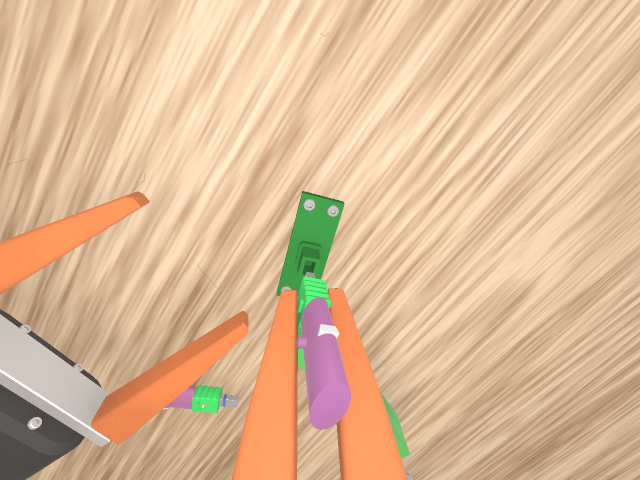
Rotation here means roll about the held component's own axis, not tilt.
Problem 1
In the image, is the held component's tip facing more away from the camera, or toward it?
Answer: Away

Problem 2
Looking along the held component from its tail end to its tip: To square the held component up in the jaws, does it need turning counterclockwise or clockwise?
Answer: Counterclockwise
